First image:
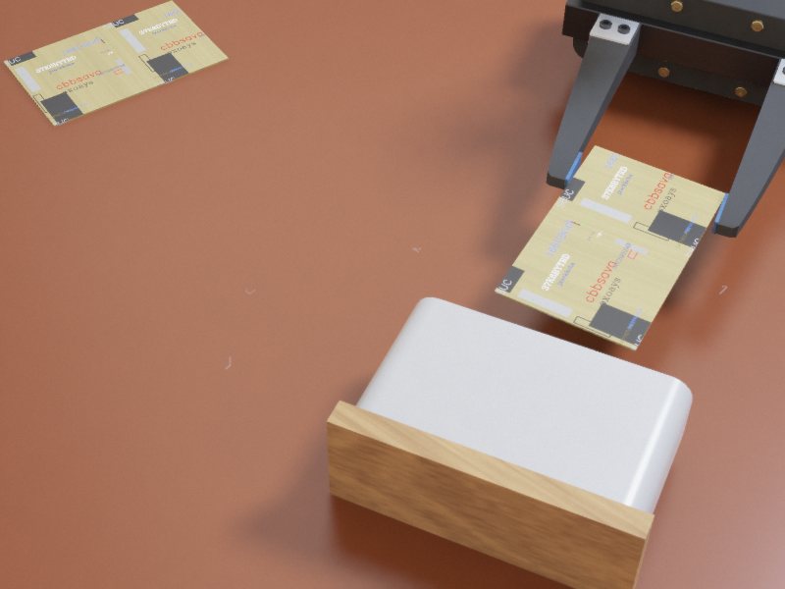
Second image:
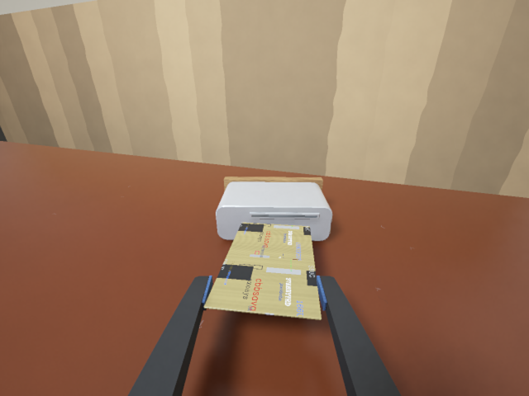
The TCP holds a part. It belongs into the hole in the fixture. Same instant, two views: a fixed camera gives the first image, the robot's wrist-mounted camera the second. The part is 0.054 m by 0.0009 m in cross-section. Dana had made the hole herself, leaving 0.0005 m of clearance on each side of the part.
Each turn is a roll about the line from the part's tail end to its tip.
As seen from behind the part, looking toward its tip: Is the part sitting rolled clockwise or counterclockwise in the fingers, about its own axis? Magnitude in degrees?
0°
